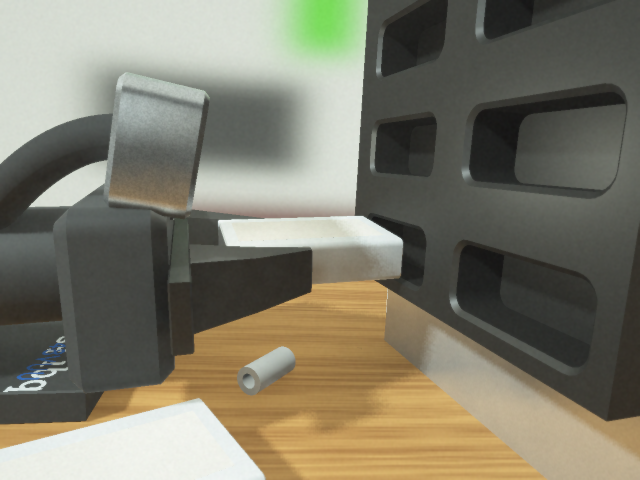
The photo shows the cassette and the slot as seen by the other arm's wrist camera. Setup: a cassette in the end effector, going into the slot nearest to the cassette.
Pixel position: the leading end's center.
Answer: [379, 244]

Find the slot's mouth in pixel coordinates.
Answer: [390, 248]

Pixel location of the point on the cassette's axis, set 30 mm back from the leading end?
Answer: [313, 247]

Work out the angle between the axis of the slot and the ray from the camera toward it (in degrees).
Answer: 63.2°

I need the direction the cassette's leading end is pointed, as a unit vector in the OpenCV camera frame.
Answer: [0.96, -0.04, 0.27]

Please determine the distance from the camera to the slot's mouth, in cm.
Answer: 19.7 cm

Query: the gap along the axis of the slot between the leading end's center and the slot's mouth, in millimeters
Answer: 1.1 mm

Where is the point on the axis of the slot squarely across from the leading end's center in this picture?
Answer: [388, 248]

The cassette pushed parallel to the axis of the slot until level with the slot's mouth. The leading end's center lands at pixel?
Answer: [381, 244]

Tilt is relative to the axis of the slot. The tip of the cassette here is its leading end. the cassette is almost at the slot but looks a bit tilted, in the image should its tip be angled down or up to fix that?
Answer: its tip should be angled down.

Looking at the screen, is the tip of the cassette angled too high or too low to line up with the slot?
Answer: Too high

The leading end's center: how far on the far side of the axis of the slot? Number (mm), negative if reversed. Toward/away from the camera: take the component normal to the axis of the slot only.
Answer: 8.6

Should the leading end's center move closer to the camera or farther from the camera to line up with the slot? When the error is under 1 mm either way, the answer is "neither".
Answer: closer

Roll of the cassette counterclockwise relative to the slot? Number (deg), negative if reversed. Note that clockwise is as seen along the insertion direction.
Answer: -4.9

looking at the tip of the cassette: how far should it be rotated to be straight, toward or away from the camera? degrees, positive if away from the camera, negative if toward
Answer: +2.4°

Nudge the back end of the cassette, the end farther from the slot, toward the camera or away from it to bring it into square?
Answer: Toward the camera
